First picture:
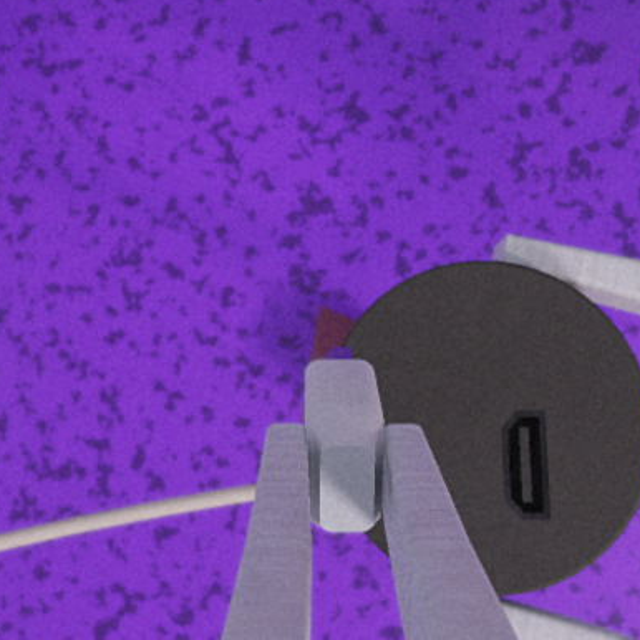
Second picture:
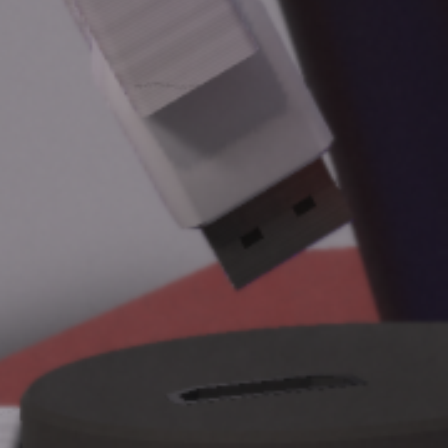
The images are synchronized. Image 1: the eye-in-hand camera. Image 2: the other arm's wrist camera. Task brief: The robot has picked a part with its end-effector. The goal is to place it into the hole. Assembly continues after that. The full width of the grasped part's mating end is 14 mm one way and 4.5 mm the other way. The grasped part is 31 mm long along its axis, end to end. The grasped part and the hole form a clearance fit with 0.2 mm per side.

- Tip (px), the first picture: (335,388)
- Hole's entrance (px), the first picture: (525,464)
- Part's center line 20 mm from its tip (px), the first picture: (342,448)
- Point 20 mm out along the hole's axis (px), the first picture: (519,463)
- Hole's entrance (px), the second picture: (263,387)
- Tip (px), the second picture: (290,248)
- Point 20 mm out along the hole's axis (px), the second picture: (248,147)
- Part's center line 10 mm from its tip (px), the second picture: (246,168)
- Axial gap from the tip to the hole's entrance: 8.2 mm
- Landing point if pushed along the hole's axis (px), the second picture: (295,329)
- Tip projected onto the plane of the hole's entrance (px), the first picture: (346,391)
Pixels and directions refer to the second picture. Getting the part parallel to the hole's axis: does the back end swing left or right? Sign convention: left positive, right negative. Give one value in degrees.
-23
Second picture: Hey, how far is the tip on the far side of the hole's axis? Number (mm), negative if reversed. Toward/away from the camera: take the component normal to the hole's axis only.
+30.1
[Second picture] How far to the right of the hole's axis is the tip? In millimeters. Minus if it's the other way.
+3.2
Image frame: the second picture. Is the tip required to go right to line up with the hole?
No
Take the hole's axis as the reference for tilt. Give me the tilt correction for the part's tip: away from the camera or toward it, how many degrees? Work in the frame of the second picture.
Toward the camera, 22°
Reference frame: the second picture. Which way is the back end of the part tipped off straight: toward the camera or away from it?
The back end is tipped toward the camera.
